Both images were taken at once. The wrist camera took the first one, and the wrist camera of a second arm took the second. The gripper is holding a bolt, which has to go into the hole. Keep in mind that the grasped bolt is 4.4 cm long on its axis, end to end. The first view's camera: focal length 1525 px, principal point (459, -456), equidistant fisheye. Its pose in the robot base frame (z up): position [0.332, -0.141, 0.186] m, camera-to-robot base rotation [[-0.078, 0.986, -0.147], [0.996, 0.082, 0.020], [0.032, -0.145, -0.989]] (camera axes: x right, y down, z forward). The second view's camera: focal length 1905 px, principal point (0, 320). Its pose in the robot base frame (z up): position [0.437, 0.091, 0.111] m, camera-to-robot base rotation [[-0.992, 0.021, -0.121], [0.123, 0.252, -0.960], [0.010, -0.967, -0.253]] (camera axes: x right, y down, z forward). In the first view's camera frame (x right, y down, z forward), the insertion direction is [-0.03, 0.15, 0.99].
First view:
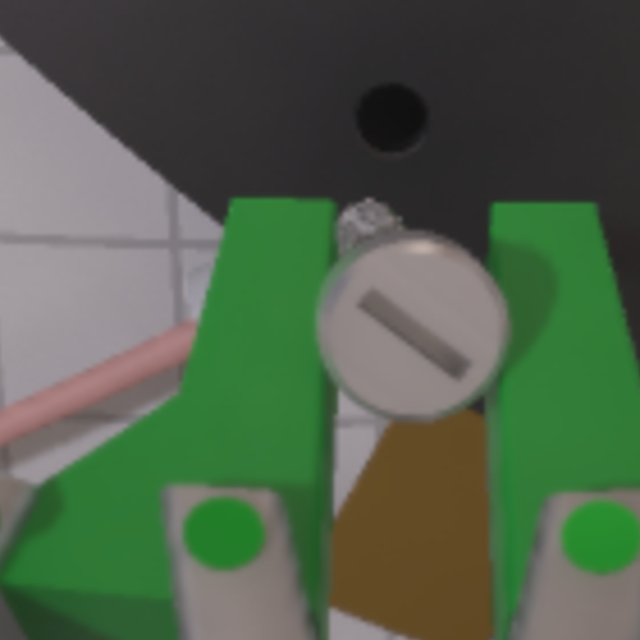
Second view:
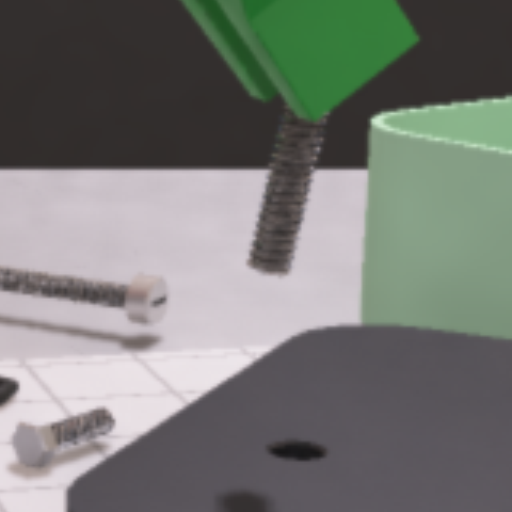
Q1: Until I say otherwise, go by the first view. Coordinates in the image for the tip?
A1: (367, 232)
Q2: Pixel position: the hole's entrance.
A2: (391, 120)
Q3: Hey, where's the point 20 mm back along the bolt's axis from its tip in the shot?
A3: (385, 270)
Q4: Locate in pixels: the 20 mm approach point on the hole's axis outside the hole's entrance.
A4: (388, 171)
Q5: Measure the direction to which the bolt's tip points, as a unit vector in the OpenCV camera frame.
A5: [-0.12, 0.30, 0.95]
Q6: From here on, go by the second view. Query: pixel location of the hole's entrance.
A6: (297, 450)
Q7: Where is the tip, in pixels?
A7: (267, 269)
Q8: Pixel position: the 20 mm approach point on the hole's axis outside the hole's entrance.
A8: (304, 302)
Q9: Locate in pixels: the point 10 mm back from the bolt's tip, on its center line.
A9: (285, 194)
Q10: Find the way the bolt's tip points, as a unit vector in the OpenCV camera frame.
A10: [-0.18, 0.93, 0.30]
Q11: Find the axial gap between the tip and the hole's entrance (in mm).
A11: 24.1
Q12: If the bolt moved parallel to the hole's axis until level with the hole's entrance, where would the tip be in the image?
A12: (259, 447)
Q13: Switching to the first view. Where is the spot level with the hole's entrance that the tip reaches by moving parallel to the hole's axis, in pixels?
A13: (374, 163)
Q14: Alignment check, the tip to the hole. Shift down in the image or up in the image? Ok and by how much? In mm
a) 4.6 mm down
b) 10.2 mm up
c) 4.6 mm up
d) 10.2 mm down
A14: c
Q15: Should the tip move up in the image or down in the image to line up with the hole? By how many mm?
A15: 4.6 mm up
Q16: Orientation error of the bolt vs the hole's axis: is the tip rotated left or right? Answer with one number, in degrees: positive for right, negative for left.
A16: -5
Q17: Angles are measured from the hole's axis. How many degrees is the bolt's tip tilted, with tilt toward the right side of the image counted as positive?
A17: -5°
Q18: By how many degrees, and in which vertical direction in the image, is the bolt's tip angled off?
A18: 9° down
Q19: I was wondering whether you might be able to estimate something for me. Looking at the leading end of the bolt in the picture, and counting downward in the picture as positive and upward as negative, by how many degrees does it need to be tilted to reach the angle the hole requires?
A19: -9°
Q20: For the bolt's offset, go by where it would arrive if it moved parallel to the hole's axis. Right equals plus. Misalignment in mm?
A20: -1.8 mm
